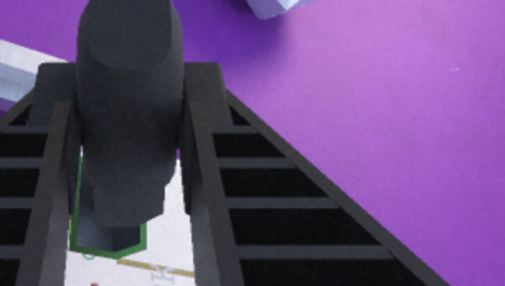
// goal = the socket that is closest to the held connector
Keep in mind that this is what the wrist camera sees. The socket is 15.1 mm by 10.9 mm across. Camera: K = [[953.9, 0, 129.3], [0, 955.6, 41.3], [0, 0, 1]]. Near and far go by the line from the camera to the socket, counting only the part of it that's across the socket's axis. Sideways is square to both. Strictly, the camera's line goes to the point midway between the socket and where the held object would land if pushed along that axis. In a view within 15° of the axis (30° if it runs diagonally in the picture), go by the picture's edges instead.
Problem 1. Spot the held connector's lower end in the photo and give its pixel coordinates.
[129, 184]

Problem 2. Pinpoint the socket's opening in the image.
[109, 208]

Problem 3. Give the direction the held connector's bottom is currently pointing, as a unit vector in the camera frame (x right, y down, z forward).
[0.00, 0.59, 0.81]

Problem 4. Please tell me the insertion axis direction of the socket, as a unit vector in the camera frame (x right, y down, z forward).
[-0.37, 0.55, 0.75]

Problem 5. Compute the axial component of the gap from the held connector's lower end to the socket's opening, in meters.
0.0090 m

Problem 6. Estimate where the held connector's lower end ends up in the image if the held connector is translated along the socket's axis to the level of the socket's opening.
[109, 208]

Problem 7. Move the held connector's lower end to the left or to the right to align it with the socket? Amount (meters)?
0.0000 m

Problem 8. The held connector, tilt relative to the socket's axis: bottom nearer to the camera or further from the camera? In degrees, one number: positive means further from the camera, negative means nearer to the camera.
13

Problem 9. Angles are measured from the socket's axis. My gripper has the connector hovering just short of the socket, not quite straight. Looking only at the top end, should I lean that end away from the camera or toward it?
Away from the camera.

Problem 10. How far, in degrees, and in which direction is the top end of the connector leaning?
17° to the left

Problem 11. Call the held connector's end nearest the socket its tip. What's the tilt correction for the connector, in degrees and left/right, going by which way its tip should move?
17° left
